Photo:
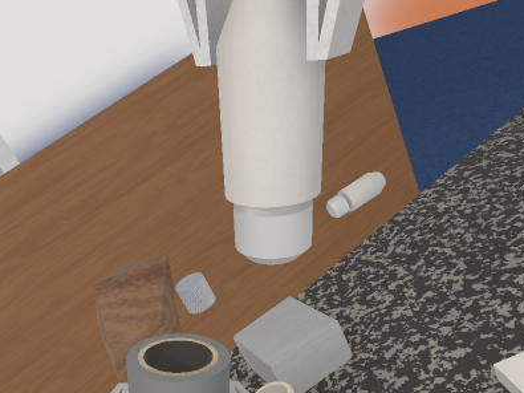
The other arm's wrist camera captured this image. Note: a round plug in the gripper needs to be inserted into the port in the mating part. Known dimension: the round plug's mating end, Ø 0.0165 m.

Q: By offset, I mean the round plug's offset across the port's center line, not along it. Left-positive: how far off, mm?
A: -21.3 mm
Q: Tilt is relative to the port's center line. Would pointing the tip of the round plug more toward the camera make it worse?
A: No
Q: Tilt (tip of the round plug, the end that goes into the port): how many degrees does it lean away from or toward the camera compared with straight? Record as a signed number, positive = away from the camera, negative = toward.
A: 7°
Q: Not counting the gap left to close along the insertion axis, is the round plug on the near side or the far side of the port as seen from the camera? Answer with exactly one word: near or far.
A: far
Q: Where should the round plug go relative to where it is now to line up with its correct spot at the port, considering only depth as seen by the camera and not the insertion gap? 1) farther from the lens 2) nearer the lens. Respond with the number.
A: 2
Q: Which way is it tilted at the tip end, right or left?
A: right
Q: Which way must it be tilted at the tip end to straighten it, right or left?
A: left
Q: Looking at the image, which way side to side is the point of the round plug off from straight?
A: Right
